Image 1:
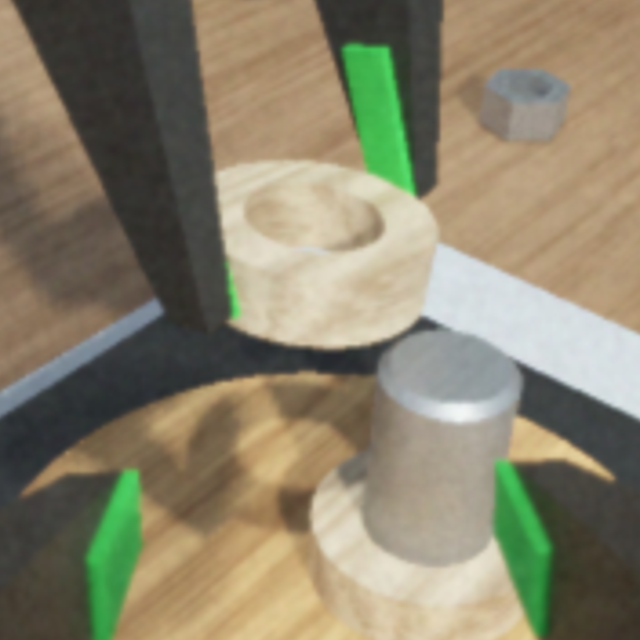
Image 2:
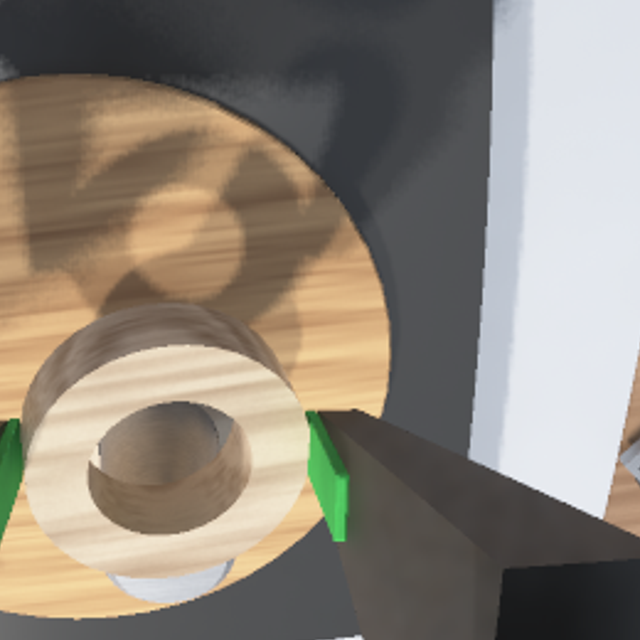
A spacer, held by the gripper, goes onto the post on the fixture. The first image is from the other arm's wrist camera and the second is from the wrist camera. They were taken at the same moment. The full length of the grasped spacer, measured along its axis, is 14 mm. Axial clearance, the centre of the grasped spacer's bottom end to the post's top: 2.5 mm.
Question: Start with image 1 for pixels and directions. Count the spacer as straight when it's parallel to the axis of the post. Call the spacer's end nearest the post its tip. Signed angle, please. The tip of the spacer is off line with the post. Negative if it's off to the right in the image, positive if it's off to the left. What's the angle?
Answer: 3.8°
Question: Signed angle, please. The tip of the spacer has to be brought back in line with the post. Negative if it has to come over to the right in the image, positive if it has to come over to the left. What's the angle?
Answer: -3.8°
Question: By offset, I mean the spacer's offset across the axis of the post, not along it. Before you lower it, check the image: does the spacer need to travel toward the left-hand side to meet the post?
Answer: No
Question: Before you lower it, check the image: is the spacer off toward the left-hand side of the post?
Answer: Yes
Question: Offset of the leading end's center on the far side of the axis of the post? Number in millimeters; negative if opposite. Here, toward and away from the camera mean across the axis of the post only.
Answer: 18.7
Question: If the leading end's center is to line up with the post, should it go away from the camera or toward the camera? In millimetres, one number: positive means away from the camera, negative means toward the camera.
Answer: -18.7
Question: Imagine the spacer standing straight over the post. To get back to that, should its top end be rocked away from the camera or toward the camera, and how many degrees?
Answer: Toward the camera, 4.5 degrees.
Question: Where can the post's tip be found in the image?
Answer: (451, 365)
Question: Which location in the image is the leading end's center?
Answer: (305, 281)
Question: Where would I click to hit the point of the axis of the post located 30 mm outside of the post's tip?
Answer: (472, 221)
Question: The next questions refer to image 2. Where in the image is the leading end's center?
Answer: (157, 423)
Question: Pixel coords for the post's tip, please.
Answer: (169, 561)
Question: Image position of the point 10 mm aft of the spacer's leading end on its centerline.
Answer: (166, 458)
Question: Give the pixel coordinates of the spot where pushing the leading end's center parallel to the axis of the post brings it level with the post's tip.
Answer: (156, 414)
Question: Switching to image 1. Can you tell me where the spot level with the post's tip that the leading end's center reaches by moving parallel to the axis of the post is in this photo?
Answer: (304, 291)
